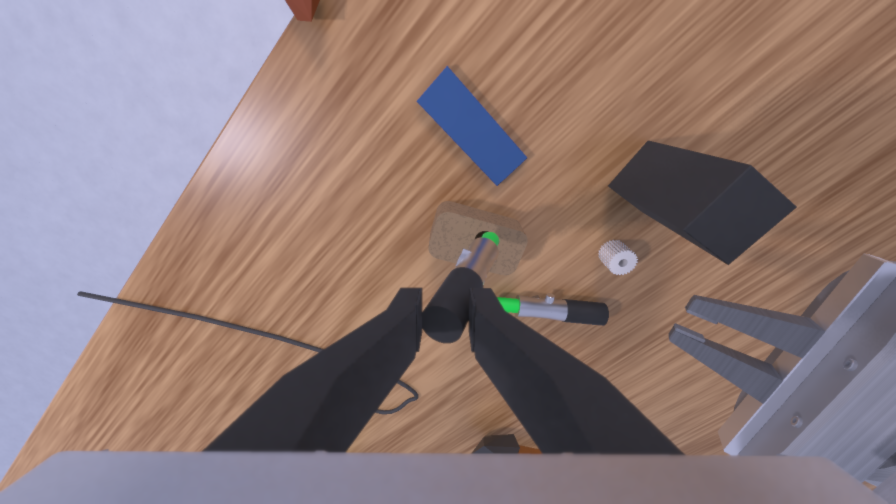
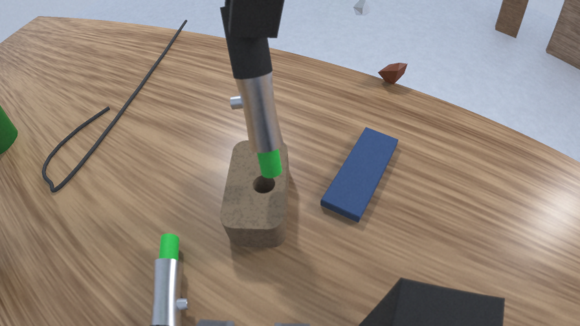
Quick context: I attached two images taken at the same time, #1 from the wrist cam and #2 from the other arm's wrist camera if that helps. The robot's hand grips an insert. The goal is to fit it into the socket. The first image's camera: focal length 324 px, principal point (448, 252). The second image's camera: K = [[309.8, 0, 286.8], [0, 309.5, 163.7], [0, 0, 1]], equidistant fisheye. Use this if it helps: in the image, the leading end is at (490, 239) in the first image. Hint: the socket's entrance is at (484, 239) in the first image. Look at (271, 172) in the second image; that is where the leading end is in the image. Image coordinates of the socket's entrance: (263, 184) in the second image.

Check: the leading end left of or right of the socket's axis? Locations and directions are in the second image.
right
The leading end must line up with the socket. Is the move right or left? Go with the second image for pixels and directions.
left
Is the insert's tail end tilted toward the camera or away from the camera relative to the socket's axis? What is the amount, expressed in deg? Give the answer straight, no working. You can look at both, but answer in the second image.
away, 20°
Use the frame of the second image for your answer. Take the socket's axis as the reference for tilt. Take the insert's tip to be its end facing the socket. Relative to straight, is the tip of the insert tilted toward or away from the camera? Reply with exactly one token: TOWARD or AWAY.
TOWARD
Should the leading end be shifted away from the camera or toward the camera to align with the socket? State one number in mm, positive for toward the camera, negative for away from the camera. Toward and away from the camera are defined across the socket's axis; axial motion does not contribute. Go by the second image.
-2
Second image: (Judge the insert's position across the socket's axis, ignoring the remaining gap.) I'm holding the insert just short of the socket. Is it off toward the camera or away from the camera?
It's off toward the camera.
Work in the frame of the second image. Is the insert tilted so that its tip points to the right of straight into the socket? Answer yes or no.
yes
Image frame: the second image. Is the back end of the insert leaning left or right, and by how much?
Left, 2°
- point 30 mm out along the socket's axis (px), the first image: (488, 258)
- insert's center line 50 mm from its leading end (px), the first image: (470, 274)
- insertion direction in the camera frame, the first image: [0.00, -0.44, 0.90]
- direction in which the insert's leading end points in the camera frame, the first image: [0.34, -0.42, 0.84]
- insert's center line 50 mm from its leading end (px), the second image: (256, 92)
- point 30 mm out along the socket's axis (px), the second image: (257, 152)
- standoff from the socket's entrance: 13 mm
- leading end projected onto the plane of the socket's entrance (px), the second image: (273, 185)
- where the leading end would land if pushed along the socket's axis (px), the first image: (488, 232)
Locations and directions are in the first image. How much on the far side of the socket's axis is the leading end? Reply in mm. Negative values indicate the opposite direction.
-5
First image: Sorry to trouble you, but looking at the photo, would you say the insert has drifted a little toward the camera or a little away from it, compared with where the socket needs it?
toward
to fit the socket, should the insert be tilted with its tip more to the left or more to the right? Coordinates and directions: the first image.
left
